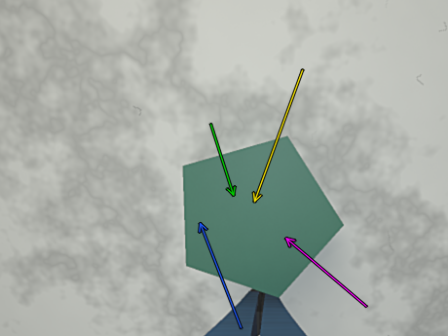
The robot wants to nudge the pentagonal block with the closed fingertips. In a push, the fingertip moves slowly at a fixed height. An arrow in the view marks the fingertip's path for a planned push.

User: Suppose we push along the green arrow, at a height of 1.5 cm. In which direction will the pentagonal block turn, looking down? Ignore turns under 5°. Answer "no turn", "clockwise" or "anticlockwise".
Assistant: anticlockwise
